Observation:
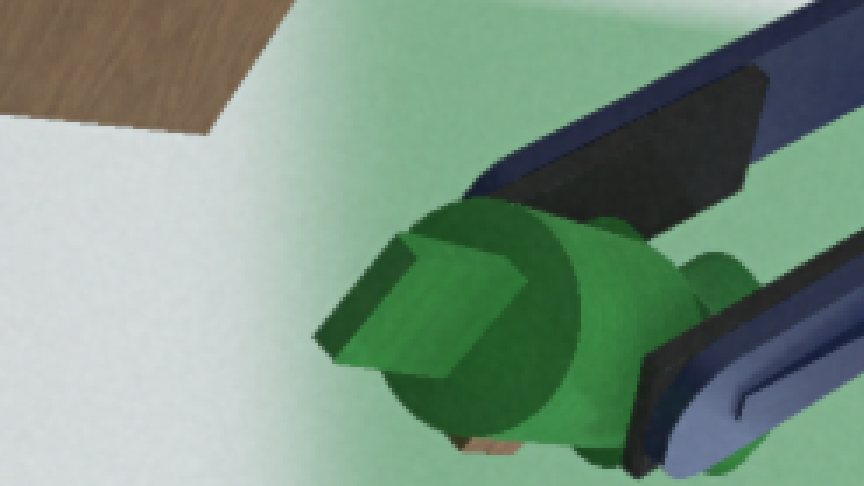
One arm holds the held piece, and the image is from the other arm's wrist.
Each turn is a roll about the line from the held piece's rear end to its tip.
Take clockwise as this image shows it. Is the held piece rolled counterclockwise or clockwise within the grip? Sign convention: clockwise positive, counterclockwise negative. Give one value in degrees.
+5.6
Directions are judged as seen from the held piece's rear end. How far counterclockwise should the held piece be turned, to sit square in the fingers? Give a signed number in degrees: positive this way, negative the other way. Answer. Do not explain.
-5.6
